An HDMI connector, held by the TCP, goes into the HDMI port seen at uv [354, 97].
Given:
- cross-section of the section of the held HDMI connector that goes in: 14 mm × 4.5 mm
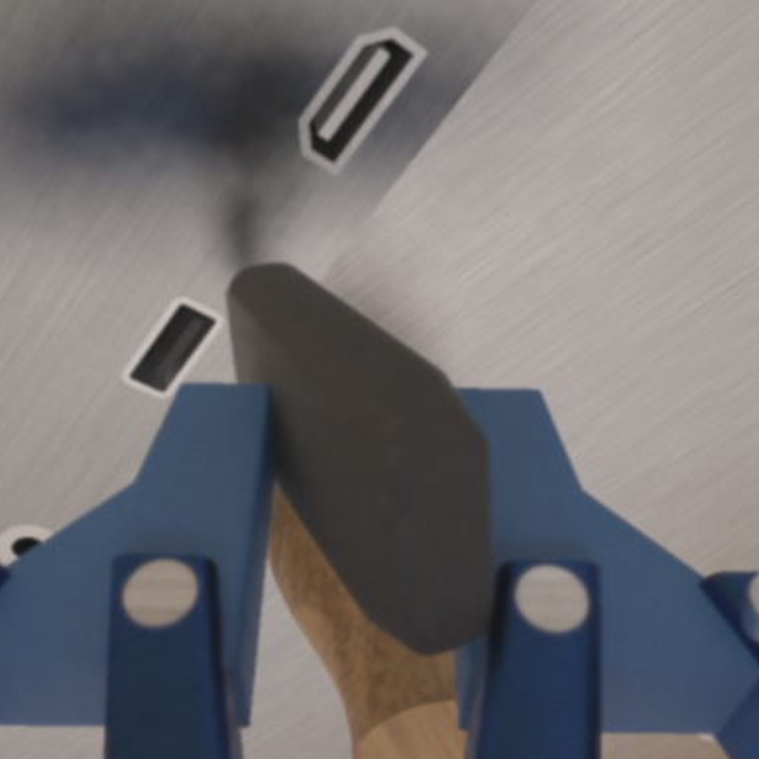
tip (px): (249, 332)
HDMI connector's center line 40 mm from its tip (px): (396, 490)
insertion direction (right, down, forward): [-0.18, -0.54, 0.82]
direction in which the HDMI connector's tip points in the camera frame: [-0.38, -0.27, 0.89]
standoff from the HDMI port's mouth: 10 mm
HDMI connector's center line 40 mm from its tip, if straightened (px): (285, 634)
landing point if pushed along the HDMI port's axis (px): (244, 285)
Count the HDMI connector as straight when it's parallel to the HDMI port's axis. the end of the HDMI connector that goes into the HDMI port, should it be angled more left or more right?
right
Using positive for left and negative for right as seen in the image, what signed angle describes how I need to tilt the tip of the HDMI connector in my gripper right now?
-15°
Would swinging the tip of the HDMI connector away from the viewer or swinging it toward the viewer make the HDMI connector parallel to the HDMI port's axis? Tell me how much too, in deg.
toward, 13°
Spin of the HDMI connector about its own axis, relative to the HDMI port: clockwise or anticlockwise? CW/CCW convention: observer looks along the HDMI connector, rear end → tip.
anticlockwise
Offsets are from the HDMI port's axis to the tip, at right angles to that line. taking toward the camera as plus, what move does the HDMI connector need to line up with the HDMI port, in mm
+19 mm
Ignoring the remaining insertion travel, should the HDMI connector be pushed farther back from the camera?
No.
